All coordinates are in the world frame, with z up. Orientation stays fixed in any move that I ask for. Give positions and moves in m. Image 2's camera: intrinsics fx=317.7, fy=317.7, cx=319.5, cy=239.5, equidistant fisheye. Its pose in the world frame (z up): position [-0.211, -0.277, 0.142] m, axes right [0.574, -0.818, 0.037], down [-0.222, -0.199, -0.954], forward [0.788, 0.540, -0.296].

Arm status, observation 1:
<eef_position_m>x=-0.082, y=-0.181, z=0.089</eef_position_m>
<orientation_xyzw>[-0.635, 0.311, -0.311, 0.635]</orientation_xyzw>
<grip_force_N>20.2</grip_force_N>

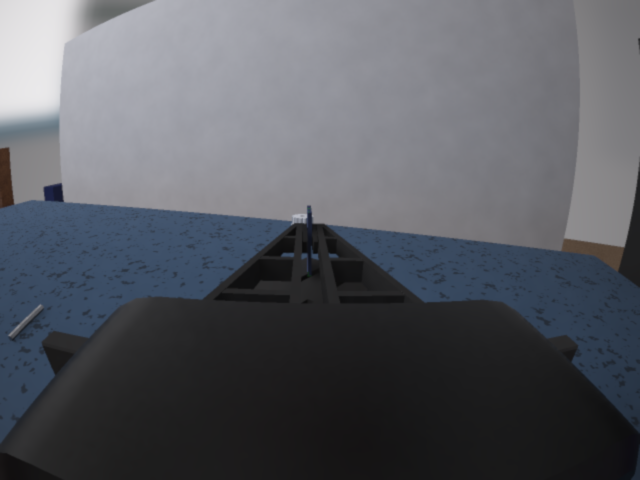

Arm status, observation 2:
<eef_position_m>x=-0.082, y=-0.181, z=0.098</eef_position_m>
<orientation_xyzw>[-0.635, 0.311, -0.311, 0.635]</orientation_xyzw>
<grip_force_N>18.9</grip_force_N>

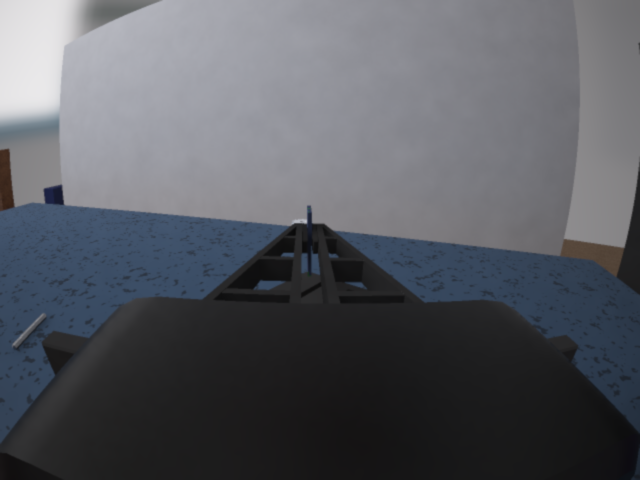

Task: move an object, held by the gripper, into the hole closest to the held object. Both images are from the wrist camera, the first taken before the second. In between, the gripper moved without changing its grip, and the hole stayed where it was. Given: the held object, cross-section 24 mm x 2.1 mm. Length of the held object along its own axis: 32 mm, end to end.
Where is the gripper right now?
x=-0.082, y=-0.181, z=0.098

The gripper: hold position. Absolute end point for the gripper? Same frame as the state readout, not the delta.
x=-0.082, y=-0.181, z=0.098
